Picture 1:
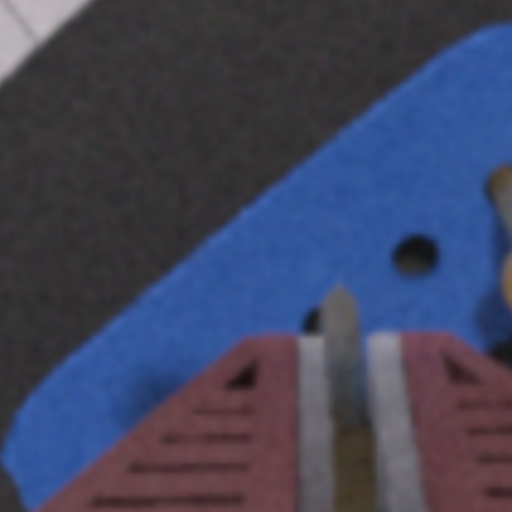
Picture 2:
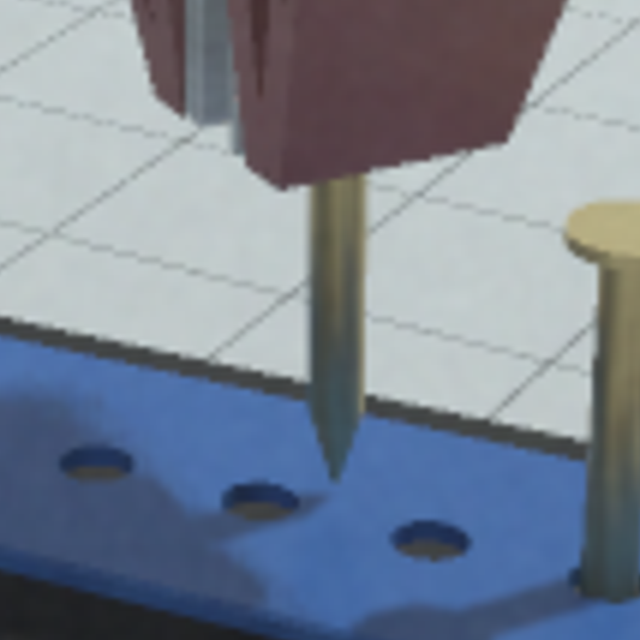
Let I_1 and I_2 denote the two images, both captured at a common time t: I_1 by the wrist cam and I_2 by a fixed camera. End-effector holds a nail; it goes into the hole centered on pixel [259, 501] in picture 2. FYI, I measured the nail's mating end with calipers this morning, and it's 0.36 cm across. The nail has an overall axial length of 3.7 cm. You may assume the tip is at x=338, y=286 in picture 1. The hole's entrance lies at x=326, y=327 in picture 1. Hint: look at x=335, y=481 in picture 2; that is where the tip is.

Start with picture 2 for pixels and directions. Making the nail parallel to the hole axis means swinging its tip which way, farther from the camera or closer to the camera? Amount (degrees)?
1° closer
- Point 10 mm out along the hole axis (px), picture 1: x=328, y=370
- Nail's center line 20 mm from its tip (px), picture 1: x=345, y=378
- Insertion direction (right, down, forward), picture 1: [-0.04, -0.53, 0.85]
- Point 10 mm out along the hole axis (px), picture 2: x=262, y=364
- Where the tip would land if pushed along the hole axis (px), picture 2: x=334, y=493
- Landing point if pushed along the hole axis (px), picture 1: x=337, y=282
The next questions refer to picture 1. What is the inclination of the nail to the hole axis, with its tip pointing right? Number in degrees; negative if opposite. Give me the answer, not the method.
0
